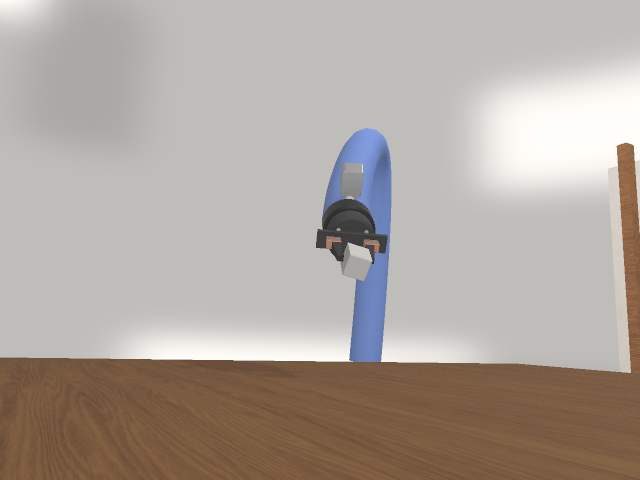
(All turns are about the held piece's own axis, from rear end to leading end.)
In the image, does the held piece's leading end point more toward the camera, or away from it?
Toward
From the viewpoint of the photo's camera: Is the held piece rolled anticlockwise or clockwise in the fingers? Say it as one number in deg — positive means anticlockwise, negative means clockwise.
-13.7
